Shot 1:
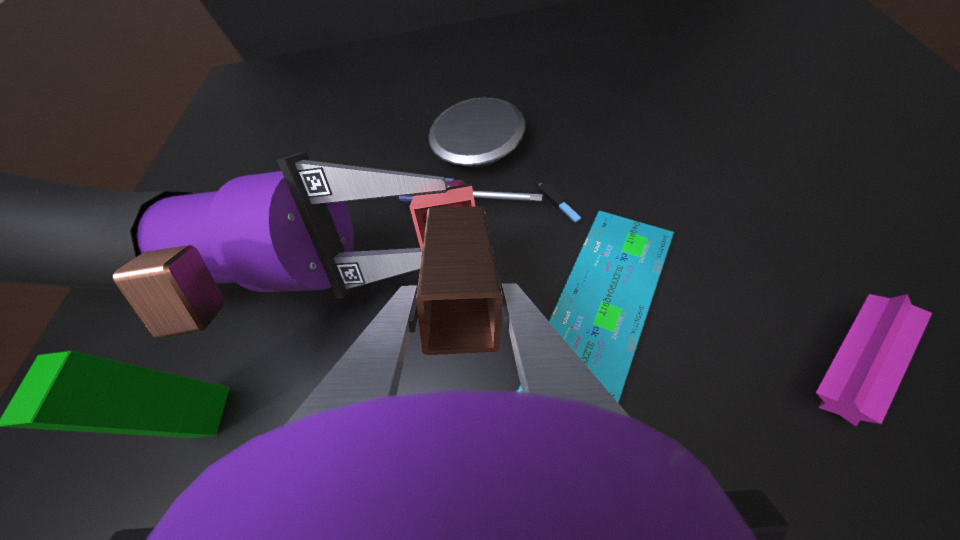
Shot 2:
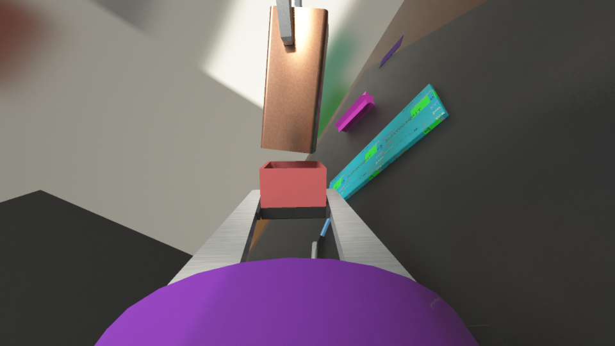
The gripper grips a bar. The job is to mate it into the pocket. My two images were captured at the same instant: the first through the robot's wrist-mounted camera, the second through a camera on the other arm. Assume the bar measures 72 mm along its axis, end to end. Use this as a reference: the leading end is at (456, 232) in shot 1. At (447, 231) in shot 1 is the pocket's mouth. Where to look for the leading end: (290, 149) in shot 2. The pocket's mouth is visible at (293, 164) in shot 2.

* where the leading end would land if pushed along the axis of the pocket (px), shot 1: (456, 226)
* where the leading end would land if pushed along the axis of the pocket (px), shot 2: (290, 163)
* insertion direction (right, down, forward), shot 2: [0.00, 0.99, 0.17]
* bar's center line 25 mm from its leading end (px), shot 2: (294, 108)
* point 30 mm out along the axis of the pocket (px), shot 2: (292, 113)
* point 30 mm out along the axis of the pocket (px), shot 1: (446, 254)
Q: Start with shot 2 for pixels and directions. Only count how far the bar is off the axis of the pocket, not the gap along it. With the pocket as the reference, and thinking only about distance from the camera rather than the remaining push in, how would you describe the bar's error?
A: Further from the camera than the target
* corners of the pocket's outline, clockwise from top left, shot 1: (413, 209), (470, 199), (479, 251), (426, 259)
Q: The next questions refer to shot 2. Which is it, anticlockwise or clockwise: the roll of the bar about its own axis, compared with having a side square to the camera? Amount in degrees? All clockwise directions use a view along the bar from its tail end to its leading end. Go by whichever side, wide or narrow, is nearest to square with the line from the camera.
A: clockwise, 10.0 degrees
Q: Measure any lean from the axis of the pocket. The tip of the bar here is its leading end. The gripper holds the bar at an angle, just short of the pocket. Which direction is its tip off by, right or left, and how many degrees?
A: Left, 6.1 degrees
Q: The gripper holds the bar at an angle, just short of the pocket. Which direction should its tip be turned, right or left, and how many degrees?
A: Right, 6.1 degrees
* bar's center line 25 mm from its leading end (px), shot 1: (457, 257)
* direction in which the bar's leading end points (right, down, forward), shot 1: [-0.08, -0.56, 0.82]
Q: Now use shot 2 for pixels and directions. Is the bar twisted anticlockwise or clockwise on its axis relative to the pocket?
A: clockwise
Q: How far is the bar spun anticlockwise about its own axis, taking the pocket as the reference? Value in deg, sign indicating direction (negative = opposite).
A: -9.1
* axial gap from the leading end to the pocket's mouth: 8.6 mm
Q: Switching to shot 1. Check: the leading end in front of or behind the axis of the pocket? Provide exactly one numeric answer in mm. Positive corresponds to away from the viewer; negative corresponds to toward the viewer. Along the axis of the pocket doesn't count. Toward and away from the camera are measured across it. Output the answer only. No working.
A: -2.8
